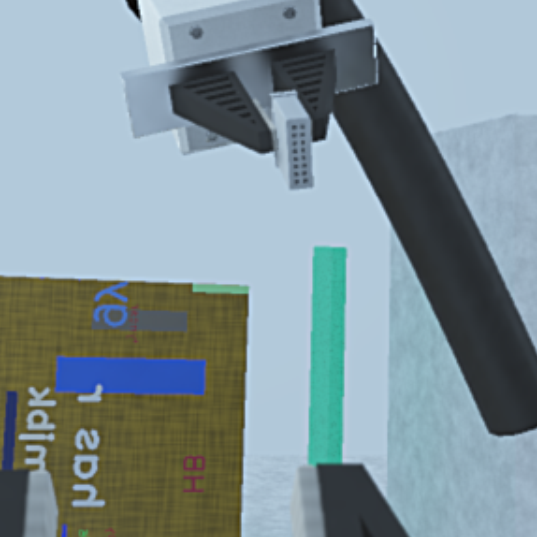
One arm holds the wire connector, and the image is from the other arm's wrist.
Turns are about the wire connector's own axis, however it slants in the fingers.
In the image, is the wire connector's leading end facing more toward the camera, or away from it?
Toward
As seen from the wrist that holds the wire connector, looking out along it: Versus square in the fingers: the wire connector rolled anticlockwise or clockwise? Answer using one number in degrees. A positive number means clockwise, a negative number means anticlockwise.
-5
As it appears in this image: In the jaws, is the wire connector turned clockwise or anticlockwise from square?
Clockwise
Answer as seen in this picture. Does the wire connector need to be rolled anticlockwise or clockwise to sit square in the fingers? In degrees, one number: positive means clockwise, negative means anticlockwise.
-5
